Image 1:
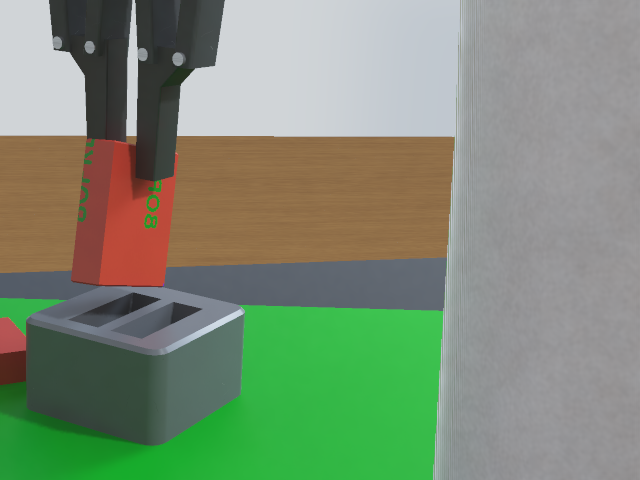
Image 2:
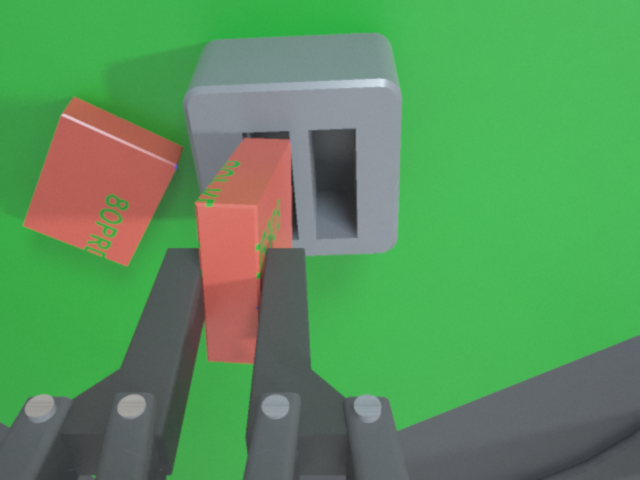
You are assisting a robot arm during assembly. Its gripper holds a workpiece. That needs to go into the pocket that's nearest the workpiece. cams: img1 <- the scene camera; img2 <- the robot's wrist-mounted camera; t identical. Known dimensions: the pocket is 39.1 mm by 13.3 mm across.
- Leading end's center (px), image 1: (118, 284)
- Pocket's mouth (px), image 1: (116, 309)
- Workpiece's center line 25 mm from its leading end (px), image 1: (126, 217)
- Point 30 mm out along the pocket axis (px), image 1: (117, 230)
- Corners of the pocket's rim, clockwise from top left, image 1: (67, 319), (133, 292), (161, 299), (97, 327)
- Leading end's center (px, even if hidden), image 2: (269, 203)
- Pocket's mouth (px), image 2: (272, 189)
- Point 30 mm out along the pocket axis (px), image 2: (264, 254)
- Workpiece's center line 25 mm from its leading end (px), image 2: (253, 239)
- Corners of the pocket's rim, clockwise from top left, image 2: (241, 132), (289, 130), (299, 240), (257, 241)
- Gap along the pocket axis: 9.1 mm
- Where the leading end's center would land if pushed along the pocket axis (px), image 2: (271, 186)
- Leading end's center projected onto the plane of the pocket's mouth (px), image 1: (118, 308)
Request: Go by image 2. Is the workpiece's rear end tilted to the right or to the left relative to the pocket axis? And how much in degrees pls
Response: 6.9° left
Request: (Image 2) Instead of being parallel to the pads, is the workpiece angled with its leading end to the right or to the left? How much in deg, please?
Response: 4.8° right
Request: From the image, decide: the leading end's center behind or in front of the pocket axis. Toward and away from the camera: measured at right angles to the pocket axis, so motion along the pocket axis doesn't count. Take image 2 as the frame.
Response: In front
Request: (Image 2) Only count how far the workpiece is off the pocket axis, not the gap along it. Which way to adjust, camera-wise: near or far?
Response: Far.
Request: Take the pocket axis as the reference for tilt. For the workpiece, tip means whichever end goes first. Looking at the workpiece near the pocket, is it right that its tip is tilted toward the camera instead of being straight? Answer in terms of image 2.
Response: No
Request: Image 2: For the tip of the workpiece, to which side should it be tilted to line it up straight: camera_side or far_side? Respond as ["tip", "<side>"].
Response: ["tip", "camera_side"]
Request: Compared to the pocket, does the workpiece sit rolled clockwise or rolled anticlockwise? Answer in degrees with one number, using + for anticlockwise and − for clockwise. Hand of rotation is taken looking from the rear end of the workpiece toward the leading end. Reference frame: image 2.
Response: -2.5
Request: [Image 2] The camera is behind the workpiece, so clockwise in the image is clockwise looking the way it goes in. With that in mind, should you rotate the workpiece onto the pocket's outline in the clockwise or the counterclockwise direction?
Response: Rotate it in the counterclockwise direction.
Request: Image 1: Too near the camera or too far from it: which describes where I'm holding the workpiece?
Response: Too far from it.
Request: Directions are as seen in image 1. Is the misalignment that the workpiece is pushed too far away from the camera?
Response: Yes
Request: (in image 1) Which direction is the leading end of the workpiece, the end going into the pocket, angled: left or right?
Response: left
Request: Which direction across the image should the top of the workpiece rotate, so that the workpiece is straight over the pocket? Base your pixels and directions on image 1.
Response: Left
